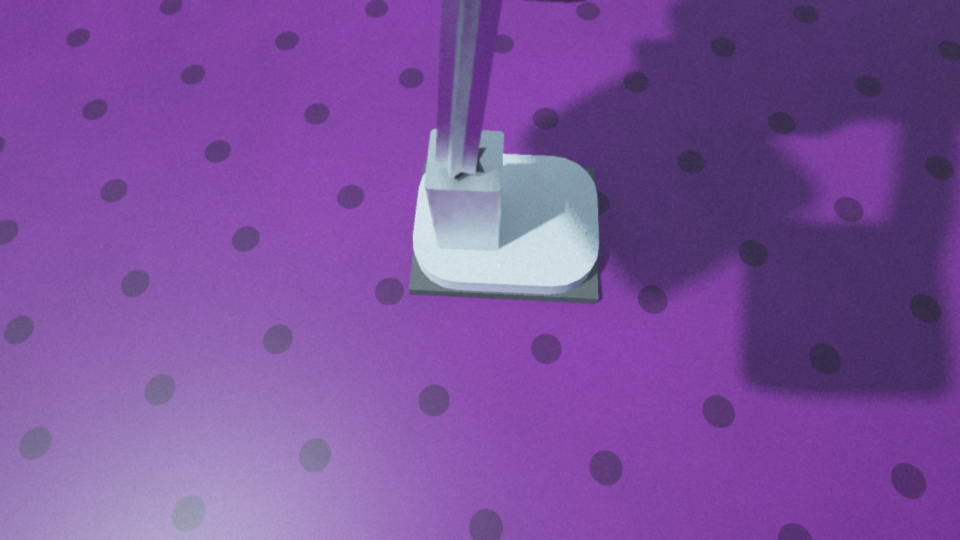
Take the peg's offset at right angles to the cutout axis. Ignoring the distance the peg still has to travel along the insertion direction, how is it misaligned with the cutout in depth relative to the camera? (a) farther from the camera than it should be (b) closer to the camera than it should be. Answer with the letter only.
b

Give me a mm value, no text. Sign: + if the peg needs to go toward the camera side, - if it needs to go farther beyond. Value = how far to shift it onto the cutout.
-2

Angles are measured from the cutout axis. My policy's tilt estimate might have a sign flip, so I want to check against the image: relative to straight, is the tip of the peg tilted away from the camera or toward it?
The tip is tilted toward the camera.

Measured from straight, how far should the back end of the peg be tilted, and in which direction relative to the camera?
2°, toward the camera

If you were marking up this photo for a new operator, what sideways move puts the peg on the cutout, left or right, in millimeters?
Right, 2 mm

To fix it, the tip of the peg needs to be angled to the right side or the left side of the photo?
It needs to be angled to the right side.
